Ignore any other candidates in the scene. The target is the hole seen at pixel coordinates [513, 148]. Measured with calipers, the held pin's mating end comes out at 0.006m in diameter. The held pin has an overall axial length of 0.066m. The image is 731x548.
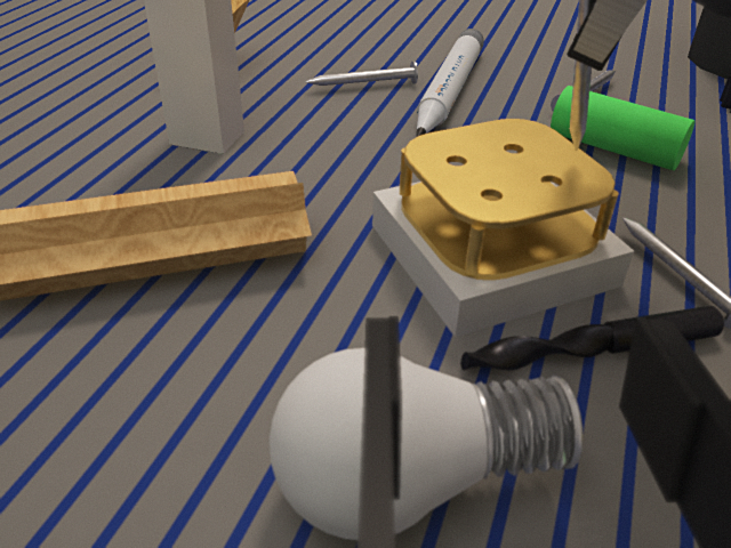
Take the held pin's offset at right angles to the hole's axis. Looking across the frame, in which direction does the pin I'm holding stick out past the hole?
To the right.

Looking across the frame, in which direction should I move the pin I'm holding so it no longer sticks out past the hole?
To the left.

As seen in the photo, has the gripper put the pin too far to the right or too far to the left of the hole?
It has put it too far to the right.

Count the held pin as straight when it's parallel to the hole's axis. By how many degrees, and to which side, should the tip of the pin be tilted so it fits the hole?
7.7° to the left

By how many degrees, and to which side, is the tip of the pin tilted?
7.7° to the right

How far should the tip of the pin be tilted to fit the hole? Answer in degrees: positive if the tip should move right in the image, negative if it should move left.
-7.7°

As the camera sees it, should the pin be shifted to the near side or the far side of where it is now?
the far side
